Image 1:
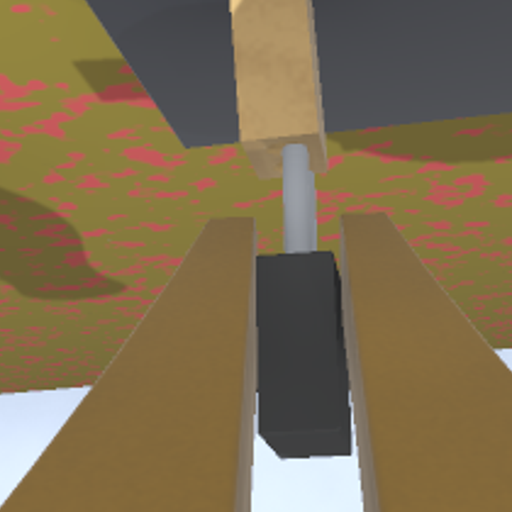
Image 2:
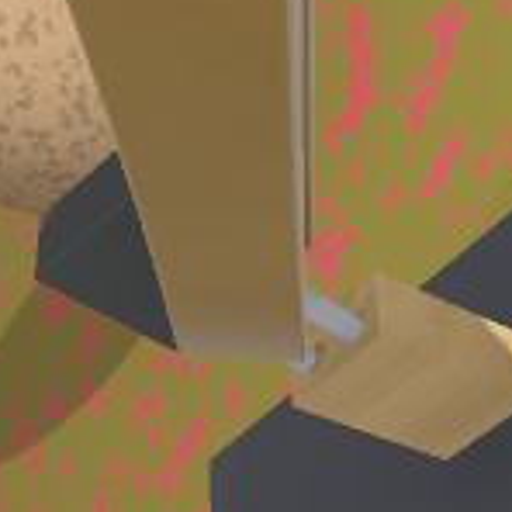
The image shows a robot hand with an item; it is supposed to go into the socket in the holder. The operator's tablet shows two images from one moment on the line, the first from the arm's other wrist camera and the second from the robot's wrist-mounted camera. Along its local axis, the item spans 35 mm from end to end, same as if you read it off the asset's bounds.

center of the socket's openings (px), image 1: [287, 157]
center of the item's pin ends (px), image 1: [298, 162]
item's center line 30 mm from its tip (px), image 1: [306, 398]
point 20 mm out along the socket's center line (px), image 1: [300, 313]
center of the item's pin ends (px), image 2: [330, 345]
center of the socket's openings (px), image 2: [332, 339]
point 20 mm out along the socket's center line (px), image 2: [189, 284]
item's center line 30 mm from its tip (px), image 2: [125, 230]
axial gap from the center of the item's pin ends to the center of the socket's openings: 0.9 mm
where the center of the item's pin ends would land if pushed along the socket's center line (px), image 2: [336, 347]
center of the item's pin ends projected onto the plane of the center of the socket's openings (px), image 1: [298, 155]
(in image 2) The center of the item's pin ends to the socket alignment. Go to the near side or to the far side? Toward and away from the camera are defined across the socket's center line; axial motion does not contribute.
far side
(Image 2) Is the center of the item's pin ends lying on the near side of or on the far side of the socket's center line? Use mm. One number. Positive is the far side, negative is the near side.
-1.4
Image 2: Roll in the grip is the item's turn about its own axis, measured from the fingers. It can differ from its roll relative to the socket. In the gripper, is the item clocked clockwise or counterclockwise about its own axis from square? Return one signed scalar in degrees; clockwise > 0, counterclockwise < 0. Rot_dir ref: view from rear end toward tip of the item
-6
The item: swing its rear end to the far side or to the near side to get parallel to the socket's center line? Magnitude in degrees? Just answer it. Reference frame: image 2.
far side, 4°
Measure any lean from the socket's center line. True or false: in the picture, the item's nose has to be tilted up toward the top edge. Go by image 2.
True
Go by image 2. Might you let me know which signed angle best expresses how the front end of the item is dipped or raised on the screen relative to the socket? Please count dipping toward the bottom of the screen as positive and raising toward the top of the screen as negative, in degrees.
+7°
